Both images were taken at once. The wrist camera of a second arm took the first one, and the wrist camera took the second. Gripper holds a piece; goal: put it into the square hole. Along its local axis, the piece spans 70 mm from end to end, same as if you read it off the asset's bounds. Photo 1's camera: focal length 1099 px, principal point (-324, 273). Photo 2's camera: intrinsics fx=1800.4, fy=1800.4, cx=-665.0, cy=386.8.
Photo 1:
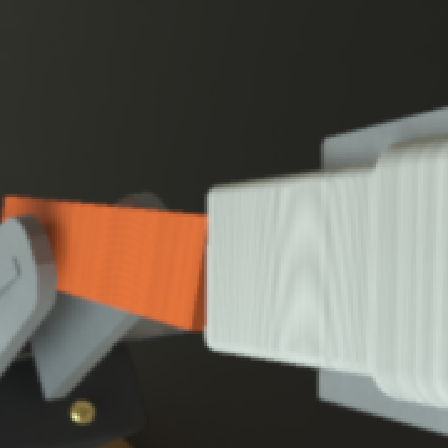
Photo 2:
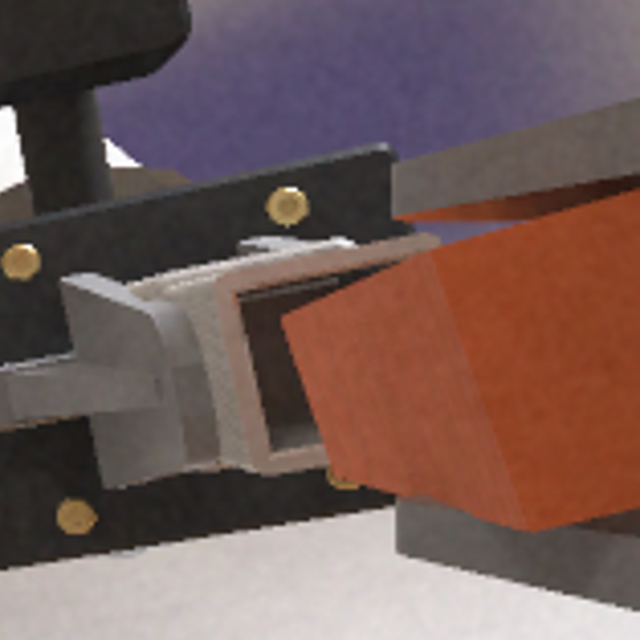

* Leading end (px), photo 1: (254, 279)
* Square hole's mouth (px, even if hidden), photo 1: (289, 268)
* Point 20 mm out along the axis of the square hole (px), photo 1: (202, 267)
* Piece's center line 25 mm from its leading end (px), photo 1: (155, 260)
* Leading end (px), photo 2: (398, 372)
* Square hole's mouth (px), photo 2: (345, 355)
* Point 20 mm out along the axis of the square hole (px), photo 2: (409, 355)
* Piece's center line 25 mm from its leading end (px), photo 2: (457, 365)
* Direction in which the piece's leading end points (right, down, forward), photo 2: [0.38, 0.01, 0.92]
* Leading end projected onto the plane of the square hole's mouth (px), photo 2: (365, 371)
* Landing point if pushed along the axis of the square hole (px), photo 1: (304, 280)
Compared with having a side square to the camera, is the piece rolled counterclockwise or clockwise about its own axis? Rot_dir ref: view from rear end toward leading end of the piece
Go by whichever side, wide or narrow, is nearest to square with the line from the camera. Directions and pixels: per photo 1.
Clockwise
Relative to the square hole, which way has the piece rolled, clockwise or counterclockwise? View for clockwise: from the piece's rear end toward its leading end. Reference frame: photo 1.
Counterclockwise
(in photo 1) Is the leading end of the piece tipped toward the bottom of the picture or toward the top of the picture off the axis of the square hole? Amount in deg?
5° down
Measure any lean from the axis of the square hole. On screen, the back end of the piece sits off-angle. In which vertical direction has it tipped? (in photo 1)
Up
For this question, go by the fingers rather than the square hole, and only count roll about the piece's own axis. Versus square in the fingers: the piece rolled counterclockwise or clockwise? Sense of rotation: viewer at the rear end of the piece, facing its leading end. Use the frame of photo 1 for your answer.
Counterclockwise
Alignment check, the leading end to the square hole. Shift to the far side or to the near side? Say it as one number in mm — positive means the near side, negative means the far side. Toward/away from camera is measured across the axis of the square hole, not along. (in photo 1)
1.7
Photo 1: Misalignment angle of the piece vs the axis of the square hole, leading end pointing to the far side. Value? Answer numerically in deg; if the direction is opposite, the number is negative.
3
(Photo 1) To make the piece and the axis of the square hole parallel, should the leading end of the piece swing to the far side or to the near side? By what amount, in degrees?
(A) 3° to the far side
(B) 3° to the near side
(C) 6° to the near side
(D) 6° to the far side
B
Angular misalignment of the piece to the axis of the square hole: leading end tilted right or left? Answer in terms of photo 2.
Right
